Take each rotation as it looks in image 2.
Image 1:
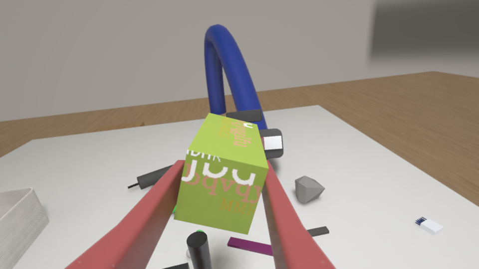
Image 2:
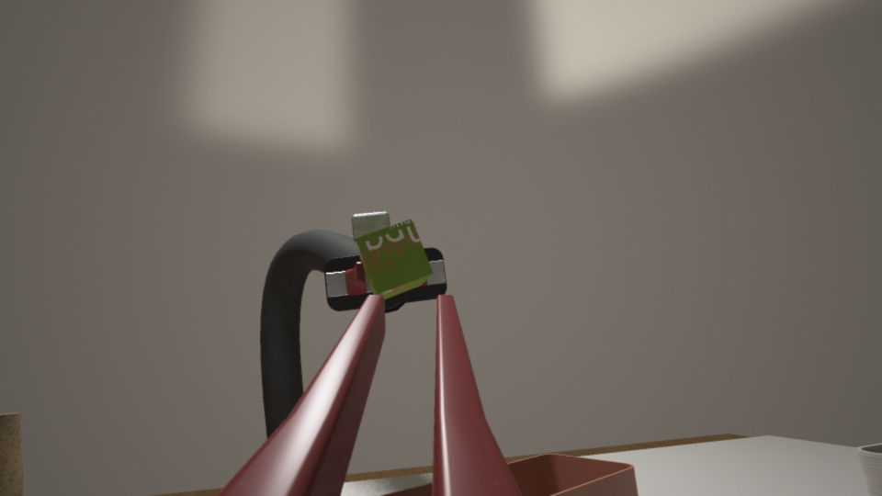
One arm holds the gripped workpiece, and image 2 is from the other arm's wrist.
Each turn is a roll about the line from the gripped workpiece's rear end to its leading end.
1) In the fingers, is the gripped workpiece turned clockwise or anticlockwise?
anticlockwise
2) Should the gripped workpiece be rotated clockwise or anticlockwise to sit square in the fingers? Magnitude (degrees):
14° clockwise
